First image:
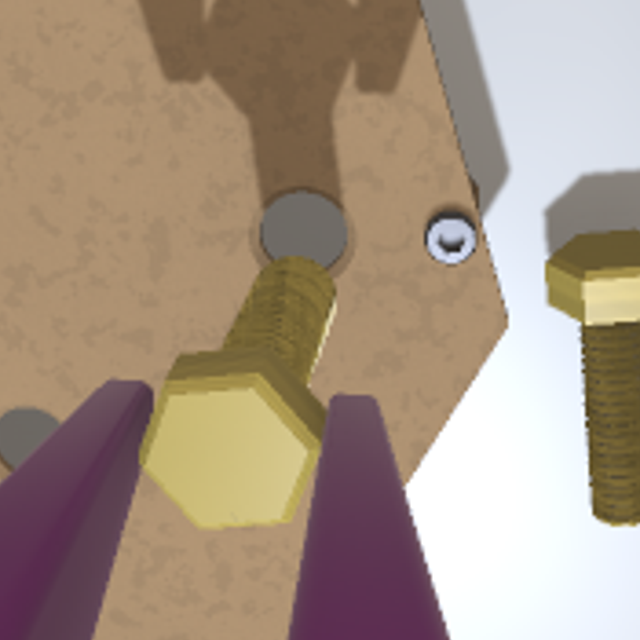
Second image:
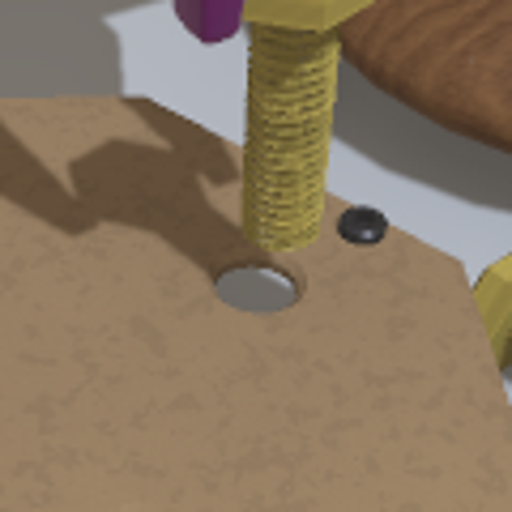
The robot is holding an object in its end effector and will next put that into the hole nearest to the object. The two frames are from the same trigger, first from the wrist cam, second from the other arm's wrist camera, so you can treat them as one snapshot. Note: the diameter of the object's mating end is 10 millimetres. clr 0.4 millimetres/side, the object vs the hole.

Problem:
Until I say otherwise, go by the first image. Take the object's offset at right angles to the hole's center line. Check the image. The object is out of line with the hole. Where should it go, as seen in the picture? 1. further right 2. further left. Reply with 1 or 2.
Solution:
2

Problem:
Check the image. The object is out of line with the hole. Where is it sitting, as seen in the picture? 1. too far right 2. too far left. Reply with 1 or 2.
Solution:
1

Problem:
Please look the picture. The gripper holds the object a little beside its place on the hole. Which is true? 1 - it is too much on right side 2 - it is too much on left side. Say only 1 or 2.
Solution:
1

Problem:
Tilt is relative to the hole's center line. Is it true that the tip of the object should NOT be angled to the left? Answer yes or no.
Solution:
no

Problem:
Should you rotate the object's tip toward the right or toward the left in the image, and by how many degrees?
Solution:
Toward the left, 4.2°

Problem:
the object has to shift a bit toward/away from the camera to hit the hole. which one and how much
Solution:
toward, 2.9 mm

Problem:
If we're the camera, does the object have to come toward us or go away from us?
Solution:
toward us

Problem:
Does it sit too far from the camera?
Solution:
Yes.
